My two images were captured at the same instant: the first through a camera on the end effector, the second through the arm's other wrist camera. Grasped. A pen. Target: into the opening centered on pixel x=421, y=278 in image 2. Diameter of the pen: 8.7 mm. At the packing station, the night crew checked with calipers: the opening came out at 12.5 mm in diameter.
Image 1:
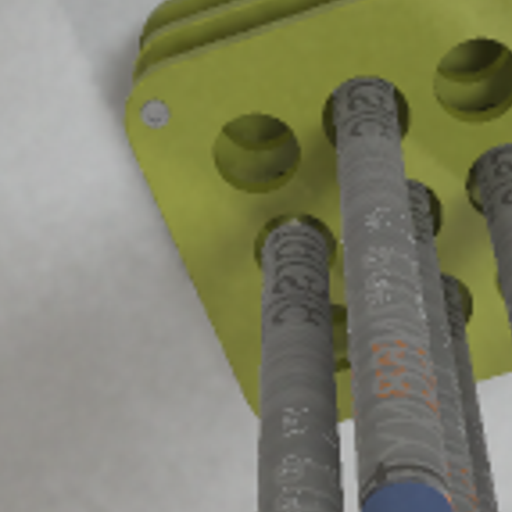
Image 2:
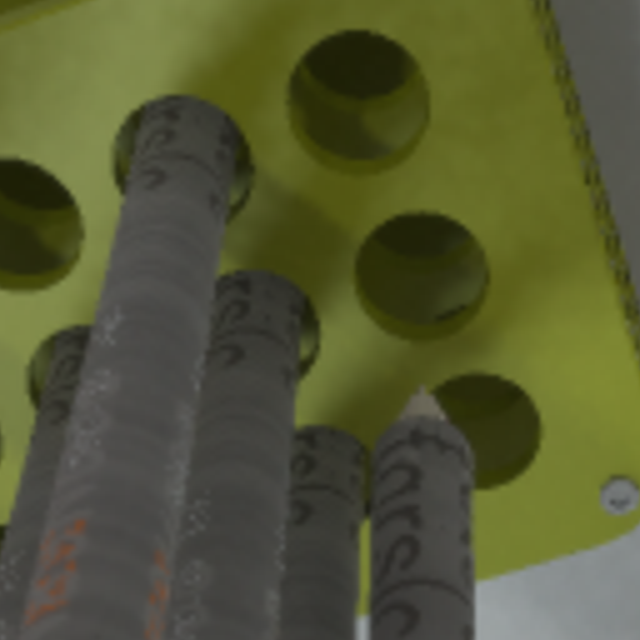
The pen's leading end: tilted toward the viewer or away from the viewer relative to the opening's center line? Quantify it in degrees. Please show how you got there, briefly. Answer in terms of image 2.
If it were straight, the pen would be seen about 27° from end-on
It's seen about 33° from end-on
Its back end leans 33 - 27 = 6° away from the viewer, so its leading end points toward the viewer
Answer: 6° toward
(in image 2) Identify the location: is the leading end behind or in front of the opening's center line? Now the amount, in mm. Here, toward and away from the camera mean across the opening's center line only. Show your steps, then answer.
Image 2: leading end at (422, 389), opening at (421, 278)
Image 1: leading end at (294, 222), opening at (295, 250)
Let g be the gap along the axis, d the offset away from image 2's camera, and s the offset to the right in image 2
s ≈ 0.1 mm
In image 2 it looks 9.7 mm out along the axis: 0.42 g + 0.91 d = 9.7
In image 1 it looks -4.0 mm out along the axis: 0.48 g - 0.88 d + 0.01 s = -4.0
Solving: g = 6.1 mm, d = 7.9 mm
Answer: 7.9 mm behind
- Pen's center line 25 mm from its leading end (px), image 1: (296, 296)
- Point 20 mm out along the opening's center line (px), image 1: (295, 319)
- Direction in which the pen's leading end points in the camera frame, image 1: [-0.03, -0.51, 0.86]
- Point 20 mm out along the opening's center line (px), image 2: (421, 382)
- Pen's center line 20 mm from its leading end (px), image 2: (422, 519)
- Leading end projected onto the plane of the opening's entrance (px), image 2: (422, 358)
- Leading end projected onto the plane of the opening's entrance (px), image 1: (294, 202)
